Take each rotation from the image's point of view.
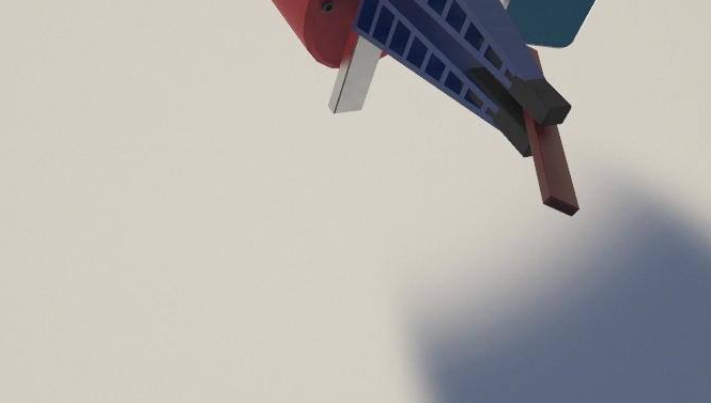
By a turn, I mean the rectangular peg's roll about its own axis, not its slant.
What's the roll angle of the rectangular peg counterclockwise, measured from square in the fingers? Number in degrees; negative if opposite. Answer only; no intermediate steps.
-13
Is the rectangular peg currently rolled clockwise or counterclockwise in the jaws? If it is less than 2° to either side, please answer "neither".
Clockwise
